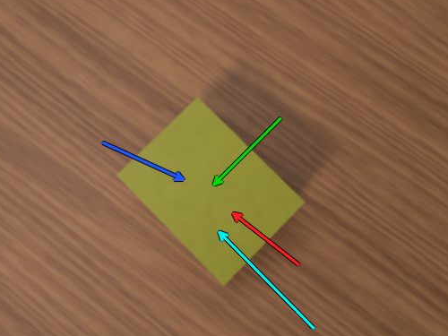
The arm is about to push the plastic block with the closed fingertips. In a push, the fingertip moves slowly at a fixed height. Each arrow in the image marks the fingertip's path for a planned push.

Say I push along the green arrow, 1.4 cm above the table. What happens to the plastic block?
It slides along with almost no turn.
